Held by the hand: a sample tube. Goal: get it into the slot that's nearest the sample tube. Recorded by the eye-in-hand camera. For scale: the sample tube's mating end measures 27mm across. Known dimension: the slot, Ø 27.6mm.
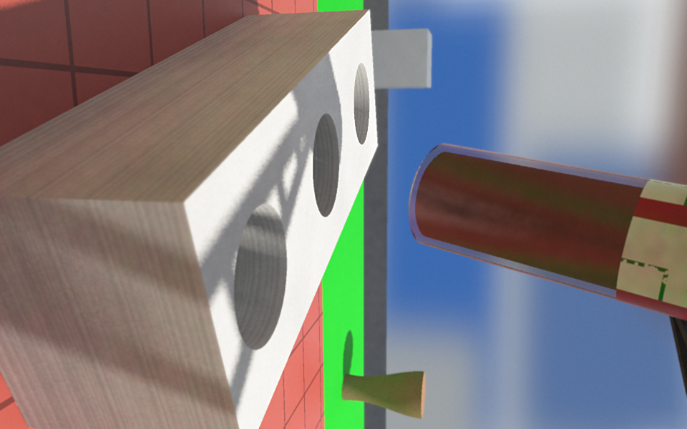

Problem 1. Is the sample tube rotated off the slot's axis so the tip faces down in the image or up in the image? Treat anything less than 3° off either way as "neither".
Up
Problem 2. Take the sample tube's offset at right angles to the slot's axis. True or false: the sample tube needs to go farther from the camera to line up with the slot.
False
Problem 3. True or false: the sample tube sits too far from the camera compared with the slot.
True
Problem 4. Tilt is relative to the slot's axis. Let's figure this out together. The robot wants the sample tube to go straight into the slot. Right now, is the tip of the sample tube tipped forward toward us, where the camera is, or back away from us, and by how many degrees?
Back away from us, 22 degrees.
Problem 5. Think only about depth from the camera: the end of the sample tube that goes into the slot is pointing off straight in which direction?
Away from the camera
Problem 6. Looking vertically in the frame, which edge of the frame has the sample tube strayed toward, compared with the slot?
The bottom edge
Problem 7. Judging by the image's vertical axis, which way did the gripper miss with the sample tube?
Down
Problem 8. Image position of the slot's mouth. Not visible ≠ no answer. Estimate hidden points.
x=327, y=165
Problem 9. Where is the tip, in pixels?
x=432, y=193
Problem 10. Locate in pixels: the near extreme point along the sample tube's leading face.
x=410, y=190
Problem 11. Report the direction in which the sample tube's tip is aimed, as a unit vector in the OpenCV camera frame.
[-0.81, -0.23, 0.55]
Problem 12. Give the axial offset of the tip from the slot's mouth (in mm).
27.5 mm
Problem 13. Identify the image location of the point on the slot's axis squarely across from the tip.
x=431, y=167
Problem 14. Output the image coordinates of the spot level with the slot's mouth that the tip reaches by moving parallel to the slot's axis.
x=331, y=191
